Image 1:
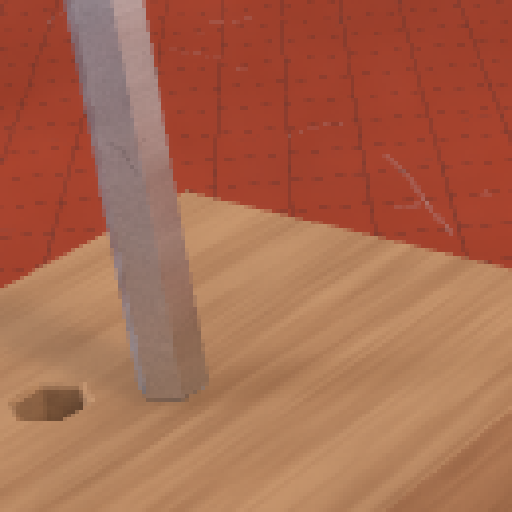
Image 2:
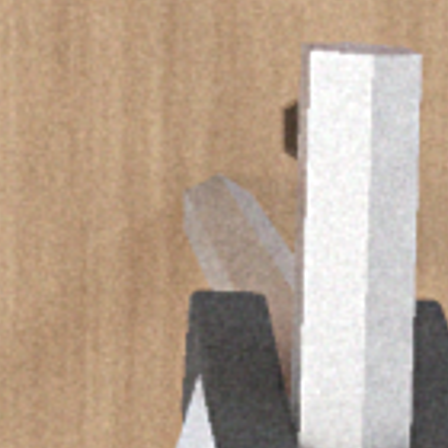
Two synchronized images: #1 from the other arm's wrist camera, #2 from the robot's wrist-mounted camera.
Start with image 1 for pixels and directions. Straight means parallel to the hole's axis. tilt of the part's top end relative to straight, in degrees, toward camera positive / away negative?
-2°

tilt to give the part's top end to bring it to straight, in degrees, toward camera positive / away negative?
+2°

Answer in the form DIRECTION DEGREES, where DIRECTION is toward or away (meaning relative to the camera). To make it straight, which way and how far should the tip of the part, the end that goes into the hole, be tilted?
away 2

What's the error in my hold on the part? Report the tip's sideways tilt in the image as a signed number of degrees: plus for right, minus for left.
2°

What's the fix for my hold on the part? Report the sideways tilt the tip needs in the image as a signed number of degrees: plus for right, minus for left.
-2°

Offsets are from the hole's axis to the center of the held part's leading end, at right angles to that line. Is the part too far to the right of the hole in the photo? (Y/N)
Y
